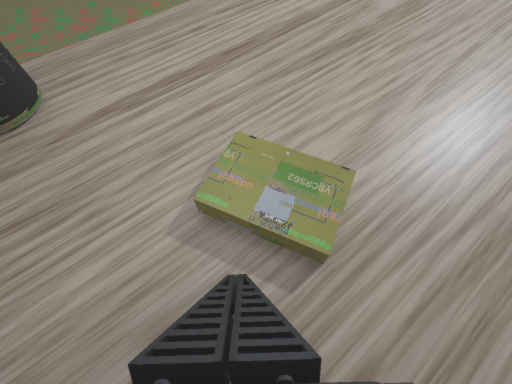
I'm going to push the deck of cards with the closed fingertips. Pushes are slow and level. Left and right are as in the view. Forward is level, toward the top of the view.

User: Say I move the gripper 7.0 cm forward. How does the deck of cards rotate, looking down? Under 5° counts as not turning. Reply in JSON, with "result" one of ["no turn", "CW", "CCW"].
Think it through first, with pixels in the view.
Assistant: The push goes from (237, 279) to (241, 168).
In the view, it goes mostly up.
The center of mass is at (276, 191).
The push's line passes left of the center of mass.
Pushing up, left of the center of mass, turns it clockwise.
Answer: {"result": "CW"}

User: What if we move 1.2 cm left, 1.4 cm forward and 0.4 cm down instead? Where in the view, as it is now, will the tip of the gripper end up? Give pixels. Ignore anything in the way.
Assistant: (216, 255)

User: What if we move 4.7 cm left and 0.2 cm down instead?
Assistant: (147, 280)
